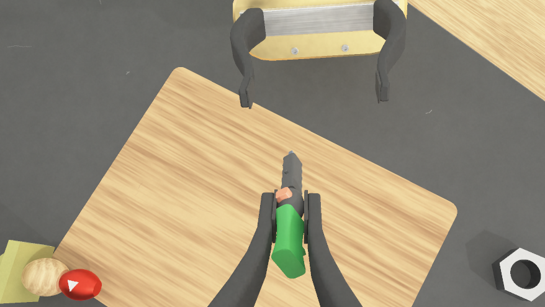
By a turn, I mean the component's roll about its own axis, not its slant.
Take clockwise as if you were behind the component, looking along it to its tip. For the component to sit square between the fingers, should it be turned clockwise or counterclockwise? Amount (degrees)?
clockwise, 32.0 deg
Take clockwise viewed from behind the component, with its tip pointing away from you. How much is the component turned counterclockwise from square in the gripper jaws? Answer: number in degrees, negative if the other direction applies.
32.0
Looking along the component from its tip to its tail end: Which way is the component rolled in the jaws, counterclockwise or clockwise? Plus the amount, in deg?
clockwise, 32.0 deg
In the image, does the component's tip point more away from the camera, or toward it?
away
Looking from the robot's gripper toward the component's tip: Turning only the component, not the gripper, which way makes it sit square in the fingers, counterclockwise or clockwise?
clockwise
